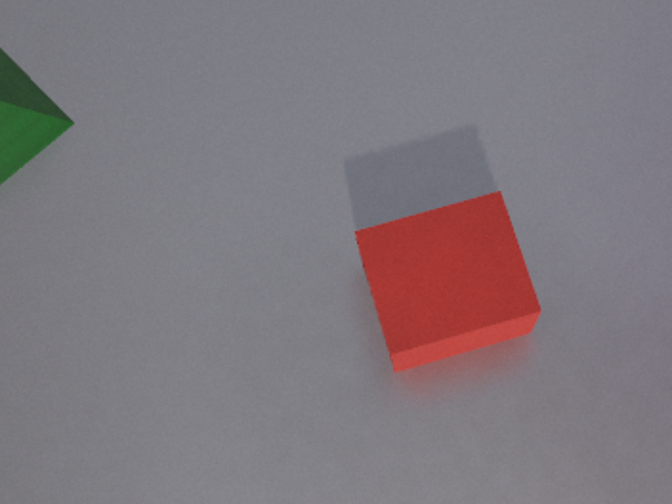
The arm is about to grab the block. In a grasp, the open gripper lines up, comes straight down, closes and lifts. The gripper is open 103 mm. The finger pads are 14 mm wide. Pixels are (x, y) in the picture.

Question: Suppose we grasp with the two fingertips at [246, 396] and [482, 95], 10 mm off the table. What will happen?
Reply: It slips out as the fingers close.
